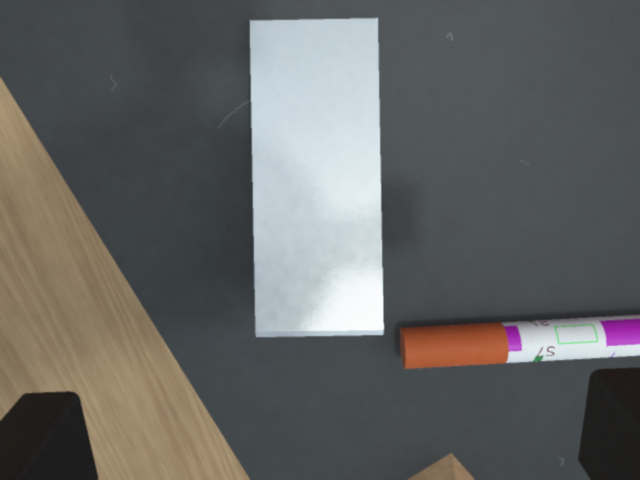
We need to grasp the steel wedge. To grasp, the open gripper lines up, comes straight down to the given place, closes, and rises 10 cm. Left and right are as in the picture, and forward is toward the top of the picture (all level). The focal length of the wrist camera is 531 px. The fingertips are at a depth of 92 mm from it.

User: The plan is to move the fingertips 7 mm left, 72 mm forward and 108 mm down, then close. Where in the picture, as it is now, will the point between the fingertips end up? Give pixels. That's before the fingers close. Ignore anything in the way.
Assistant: [303, 15]

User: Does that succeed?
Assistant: No.

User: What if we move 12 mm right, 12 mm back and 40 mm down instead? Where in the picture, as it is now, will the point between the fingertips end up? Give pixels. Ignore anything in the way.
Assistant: [375, 363]

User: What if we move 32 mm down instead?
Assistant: [330, 334]
